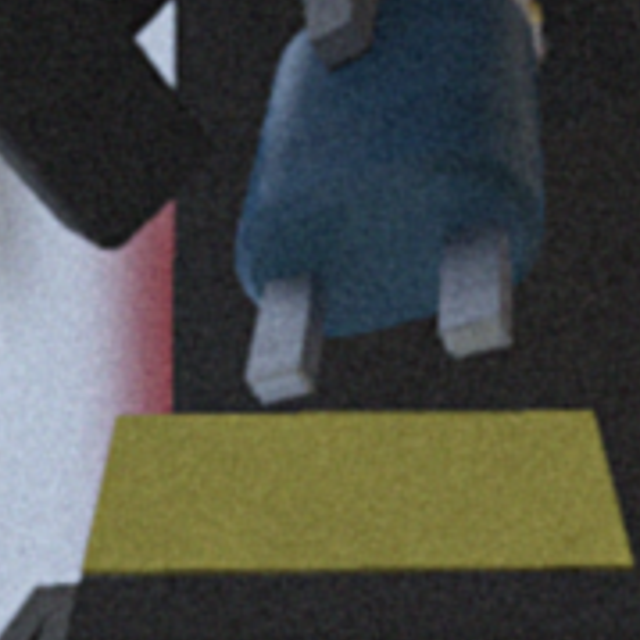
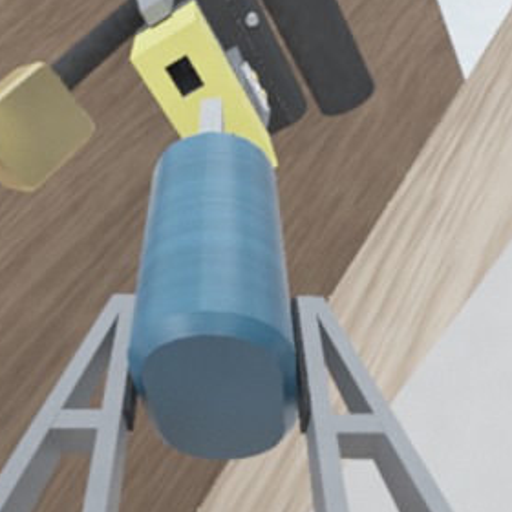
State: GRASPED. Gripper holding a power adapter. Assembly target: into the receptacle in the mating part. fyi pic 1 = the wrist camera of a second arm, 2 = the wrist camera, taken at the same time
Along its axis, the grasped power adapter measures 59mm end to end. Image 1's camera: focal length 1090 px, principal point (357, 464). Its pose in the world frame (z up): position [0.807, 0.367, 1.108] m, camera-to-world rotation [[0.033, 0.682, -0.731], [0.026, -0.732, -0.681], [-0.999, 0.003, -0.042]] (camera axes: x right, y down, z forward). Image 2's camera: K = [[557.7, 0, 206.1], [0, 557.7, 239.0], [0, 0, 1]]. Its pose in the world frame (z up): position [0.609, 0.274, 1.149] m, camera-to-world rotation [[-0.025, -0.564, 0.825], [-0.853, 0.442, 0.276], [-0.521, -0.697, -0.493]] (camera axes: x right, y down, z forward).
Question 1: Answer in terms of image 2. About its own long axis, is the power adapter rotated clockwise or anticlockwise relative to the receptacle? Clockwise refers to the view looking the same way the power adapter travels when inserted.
Clockwise
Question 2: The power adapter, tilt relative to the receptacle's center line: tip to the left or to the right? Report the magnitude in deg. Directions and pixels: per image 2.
4 degrees right
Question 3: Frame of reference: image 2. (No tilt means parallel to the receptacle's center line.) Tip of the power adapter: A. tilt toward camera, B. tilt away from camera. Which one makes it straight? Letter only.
B
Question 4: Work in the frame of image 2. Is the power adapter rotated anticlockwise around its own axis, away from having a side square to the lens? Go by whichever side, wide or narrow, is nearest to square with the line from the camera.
Yes
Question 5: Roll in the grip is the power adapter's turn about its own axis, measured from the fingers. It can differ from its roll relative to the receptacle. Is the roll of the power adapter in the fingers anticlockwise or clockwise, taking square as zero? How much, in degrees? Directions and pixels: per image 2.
7 degrees anticlockwise
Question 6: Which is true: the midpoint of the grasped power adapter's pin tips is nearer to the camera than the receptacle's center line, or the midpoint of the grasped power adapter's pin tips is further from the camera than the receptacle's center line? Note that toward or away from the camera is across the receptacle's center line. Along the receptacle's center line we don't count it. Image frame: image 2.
Further
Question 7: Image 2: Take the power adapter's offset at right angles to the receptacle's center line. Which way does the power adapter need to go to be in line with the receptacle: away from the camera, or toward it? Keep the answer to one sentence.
It needs to go toward the camera.
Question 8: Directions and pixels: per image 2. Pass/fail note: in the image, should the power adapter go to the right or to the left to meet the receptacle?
To the left
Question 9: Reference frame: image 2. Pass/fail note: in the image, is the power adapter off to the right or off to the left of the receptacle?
Off to the right
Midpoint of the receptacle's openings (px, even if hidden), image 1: (354, 483)
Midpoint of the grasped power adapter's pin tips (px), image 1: (374, 365)
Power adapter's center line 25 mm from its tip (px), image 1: (389, 216)
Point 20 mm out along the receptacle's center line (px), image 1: (352, 350)
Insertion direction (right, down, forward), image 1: [0.01, 0.68, -0.73]
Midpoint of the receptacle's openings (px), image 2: (208, 115)
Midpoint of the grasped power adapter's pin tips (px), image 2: (219, 156)
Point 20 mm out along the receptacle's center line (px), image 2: (212, 153)
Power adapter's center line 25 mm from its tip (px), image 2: (218, 237)
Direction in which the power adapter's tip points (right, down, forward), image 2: [0.02, -0.69, 0.73]
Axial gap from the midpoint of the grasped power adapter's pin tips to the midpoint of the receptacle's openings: 18.2 mm
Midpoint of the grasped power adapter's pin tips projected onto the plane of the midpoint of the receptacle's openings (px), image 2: (215, 122)
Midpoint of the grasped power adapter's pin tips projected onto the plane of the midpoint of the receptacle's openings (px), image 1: (378, 487)
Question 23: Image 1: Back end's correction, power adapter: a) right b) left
b
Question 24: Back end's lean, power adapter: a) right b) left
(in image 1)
a
